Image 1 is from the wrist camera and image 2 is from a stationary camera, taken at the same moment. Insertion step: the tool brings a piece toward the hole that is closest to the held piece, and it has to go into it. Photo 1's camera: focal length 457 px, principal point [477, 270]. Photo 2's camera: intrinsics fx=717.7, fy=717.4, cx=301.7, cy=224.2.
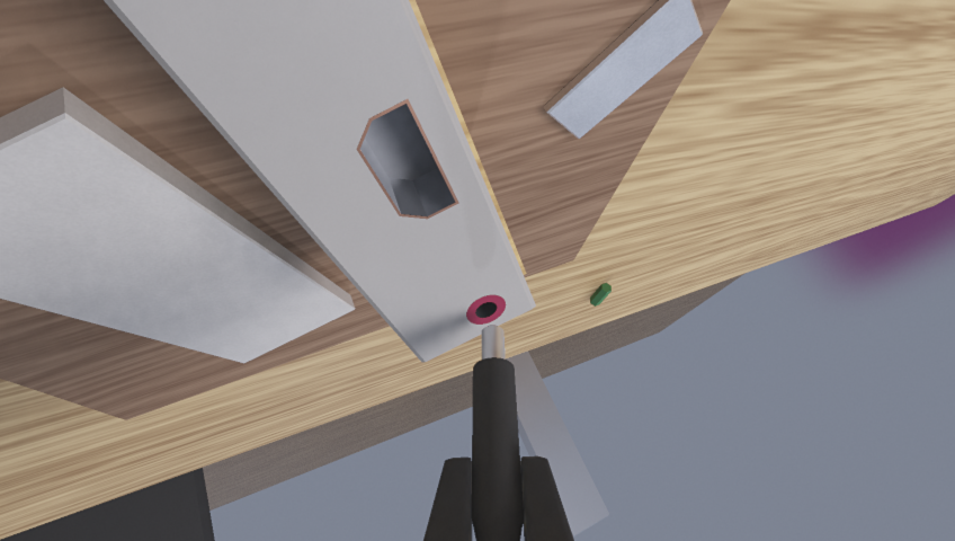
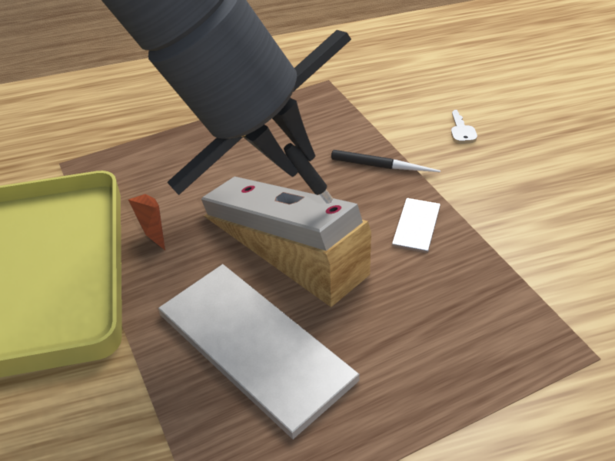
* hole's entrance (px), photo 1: [486, 310]
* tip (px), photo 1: [492, 329]
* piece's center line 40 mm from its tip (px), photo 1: [497, 508]
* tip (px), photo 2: [329, 201]
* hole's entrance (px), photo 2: [333, 209]
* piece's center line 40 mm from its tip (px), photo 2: [295, 156]
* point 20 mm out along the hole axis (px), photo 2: [324, 182]
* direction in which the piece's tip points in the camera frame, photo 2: [0.54, 0.65, 0.54]
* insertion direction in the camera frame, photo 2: [0.29, 0.84, 0.46]
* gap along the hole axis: 6 mm
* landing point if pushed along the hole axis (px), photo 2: [332, 209]
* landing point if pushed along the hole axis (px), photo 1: [483, 310]

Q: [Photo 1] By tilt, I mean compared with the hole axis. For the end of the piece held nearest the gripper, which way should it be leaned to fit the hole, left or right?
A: right

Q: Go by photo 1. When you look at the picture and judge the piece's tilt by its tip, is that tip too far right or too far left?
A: The tip is too far right.

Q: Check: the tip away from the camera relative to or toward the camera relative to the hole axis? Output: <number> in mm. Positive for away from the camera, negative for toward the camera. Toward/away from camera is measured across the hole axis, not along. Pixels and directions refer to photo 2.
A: 0
